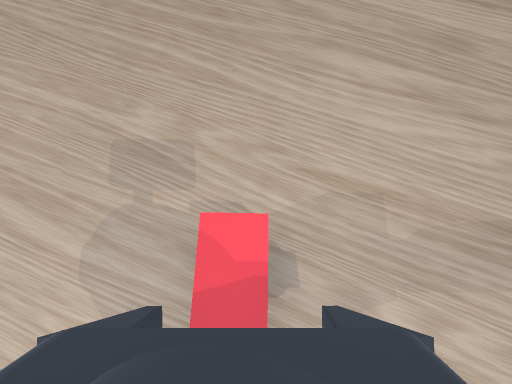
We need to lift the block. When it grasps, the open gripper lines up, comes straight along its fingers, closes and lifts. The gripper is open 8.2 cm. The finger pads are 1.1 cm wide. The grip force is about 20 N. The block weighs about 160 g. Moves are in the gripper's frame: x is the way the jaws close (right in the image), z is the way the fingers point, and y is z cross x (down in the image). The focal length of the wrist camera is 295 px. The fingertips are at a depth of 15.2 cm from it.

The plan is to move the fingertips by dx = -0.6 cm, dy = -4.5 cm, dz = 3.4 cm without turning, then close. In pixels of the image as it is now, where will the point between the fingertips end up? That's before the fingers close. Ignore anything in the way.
(235, 222)

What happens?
It's held firmly, and lifts cleanly.
